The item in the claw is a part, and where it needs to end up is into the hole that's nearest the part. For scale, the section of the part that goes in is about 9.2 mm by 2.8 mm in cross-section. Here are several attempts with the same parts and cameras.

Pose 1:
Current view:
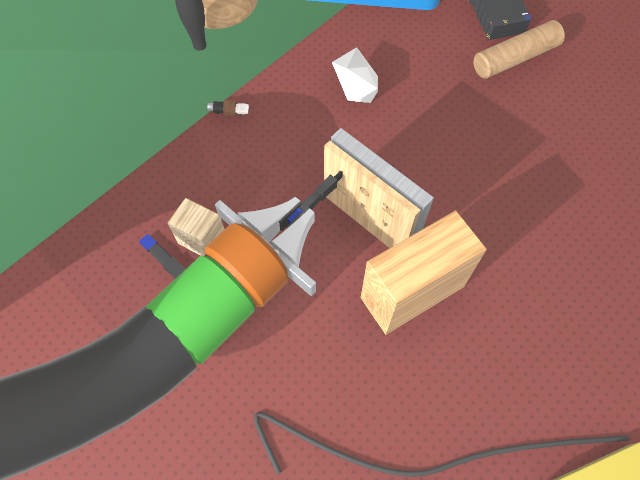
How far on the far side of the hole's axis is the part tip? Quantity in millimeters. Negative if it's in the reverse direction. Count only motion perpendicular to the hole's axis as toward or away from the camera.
0.0
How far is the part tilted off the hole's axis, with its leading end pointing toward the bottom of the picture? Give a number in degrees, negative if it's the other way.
0

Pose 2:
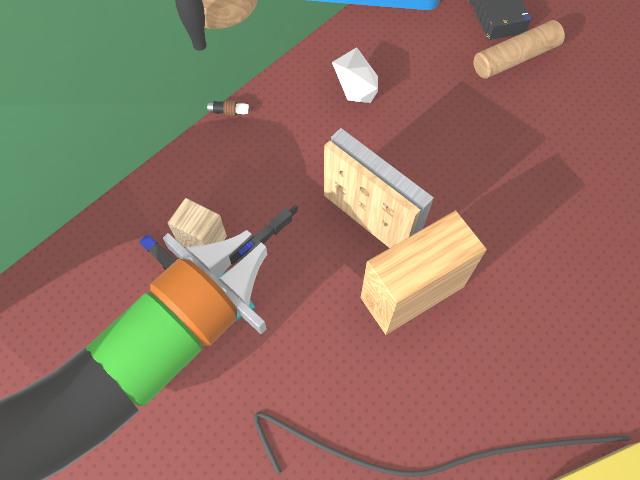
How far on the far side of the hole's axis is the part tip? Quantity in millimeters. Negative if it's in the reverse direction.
2.1
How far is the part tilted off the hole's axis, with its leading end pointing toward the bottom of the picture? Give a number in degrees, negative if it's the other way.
3

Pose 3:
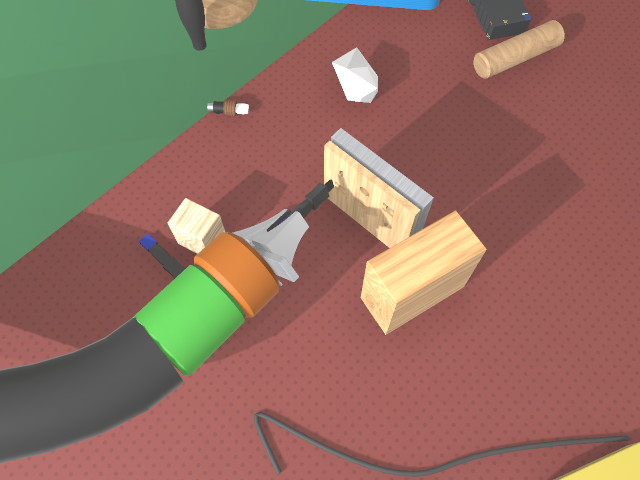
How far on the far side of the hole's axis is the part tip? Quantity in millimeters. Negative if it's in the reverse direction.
0.0
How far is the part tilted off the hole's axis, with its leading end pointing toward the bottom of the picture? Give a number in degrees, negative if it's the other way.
0

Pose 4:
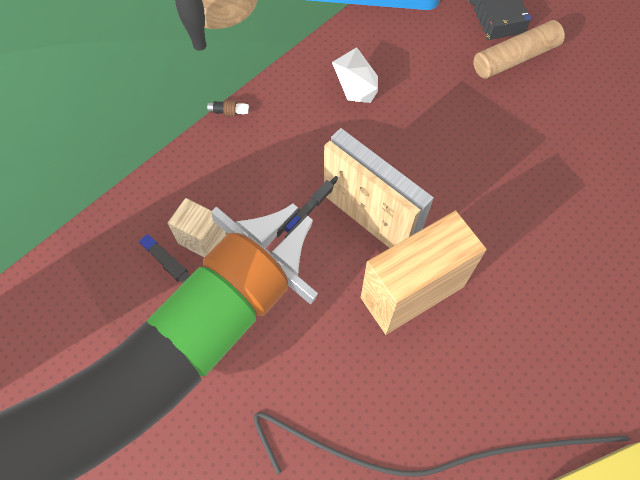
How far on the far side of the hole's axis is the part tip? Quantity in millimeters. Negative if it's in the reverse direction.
0.0
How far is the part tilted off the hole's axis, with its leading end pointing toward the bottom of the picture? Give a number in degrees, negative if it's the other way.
-3

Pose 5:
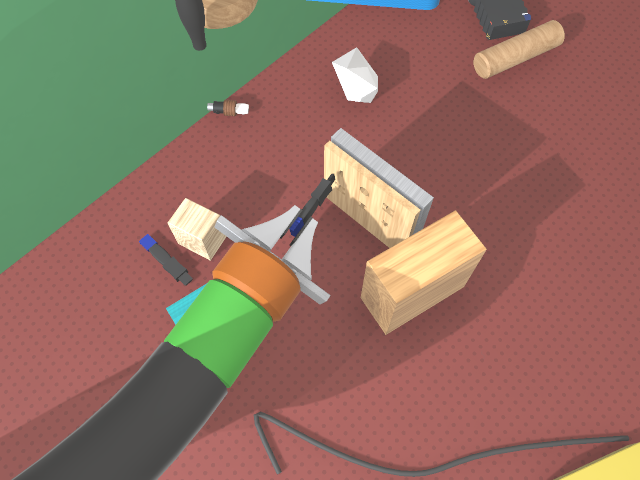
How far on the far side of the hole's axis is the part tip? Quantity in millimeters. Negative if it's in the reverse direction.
2.2
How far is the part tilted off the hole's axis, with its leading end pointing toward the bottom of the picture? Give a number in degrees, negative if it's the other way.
-9

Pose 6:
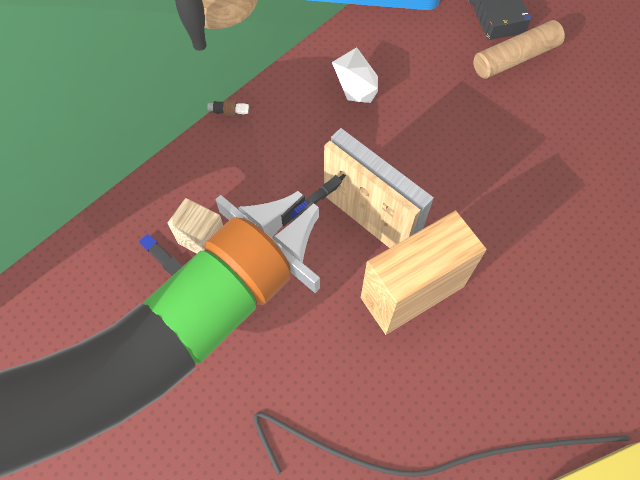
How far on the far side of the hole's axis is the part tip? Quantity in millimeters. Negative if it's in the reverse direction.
-3.0
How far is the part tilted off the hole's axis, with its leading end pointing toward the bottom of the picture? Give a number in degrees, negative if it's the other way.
5

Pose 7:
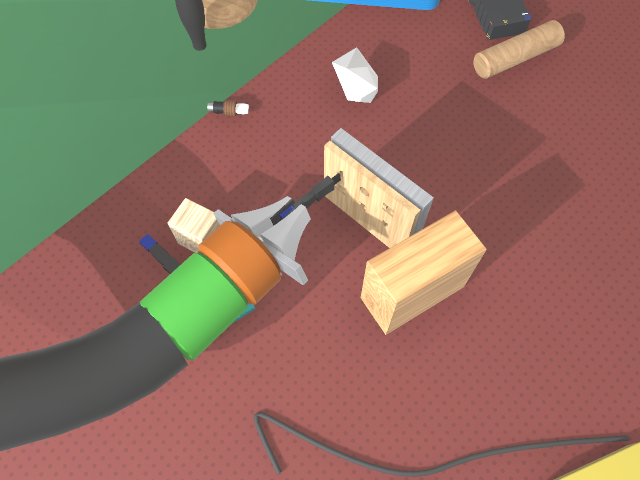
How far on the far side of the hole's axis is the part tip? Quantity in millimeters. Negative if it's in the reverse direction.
1.8
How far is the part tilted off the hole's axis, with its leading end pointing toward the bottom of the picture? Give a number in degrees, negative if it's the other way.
6

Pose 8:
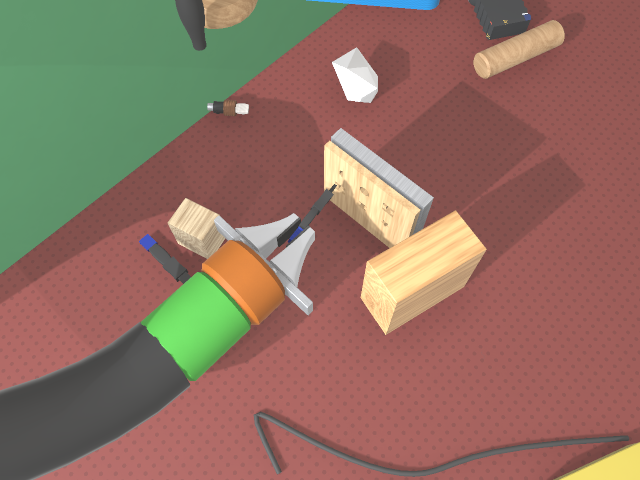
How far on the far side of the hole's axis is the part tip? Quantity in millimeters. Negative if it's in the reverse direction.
1.4
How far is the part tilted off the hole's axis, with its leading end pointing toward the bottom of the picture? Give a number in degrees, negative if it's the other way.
-7
